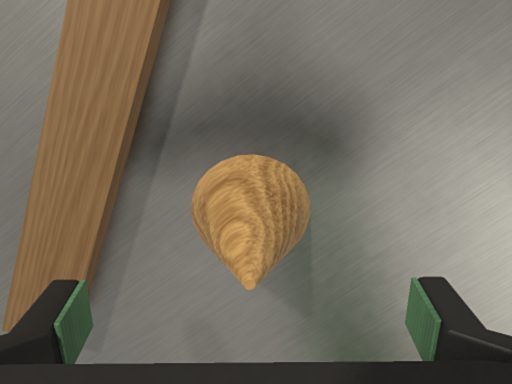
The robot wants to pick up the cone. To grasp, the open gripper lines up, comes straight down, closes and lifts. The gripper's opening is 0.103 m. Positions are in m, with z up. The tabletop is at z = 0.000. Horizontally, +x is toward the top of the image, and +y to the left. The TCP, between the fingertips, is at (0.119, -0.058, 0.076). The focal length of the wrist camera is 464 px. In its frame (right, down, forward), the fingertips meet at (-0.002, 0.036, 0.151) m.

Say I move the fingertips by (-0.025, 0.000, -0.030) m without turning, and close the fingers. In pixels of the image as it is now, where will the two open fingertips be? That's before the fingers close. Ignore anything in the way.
(123, 310) and (377, 308)

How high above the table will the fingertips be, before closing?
0.046 m

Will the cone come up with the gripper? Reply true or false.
false
